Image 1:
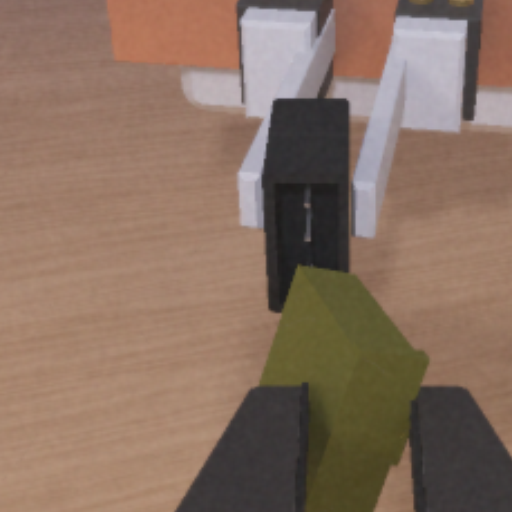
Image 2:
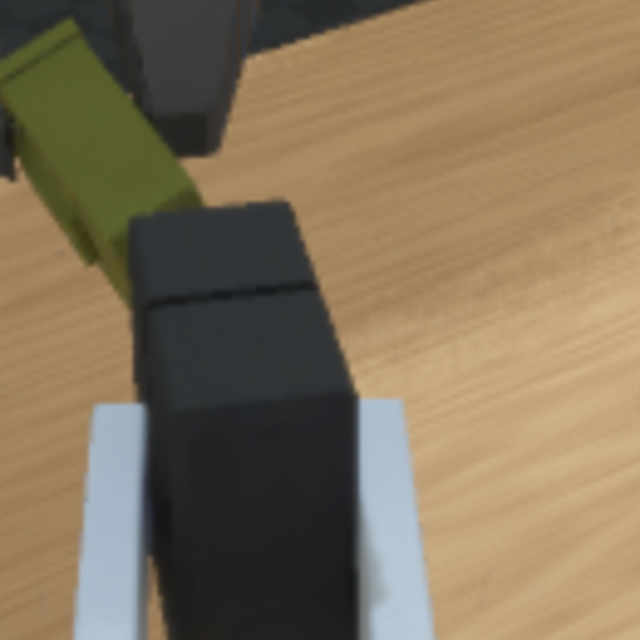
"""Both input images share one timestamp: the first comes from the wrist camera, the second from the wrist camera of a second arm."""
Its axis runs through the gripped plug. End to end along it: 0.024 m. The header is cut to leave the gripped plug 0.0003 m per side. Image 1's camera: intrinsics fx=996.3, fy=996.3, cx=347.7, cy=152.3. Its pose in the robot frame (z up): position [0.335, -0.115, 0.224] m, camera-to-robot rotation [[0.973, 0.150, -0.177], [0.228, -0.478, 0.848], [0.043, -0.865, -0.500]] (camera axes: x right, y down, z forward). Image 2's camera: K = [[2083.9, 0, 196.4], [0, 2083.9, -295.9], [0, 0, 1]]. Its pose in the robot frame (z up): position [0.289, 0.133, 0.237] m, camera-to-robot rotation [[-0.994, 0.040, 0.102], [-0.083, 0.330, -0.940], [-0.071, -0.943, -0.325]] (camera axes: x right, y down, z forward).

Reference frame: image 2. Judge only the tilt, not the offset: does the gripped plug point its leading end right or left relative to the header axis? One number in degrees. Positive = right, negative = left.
17.4

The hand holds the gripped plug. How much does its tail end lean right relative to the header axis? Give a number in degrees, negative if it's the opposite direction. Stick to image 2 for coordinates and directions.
-17.4

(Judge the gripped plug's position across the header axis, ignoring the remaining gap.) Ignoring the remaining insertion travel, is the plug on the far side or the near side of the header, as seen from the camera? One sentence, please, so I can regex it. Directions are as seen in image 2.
It is on the far side.

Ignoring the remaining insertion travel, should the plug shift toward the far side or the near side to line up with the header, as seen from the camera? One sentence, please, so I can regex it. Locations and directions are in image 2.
It should shift toward the near side.

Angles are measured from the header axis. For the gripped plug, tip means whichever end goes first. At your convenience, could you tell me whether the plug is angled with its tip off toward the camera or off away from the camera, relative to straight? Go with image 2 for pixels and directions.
Away

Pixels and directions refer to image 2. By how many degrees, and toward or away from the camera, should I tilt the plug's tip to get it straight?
13.3 degrees, toward the camera.

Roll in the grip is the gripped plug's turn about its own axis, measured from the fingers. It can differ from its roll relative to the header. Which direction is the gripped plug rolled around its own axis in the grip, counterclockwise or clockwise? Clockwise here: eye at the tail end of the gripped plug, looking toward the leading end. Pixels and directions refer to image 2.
clockwise

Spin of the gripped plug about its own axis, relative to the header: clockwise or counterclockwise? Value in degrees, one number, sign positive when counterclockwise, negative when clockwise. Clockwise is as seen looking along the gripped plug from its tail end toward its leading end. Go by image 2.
-20.7
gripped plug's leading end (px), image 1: [302, 338]
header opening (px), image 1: [307, 245]
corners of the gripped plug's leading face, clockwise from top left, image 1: [297, 263], [354, 273], [308, 407], [251, 402]
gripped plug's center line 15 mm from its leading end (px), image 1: [338, 398]
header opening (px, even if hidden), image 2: [214, 349]
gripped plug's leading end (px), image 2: [190, 290]
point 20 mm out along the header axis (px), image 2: [177, 208]
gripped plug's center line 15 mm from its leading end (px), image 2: [111, 183]
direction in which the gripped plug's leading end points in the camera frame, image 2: [0.47, 0.42, -0.78]
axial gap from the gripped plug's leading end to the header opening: 15 mm
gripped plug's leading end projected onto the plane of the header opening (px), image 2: [218, 402]
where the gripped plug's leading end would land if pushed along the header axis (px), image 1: [306, 271]
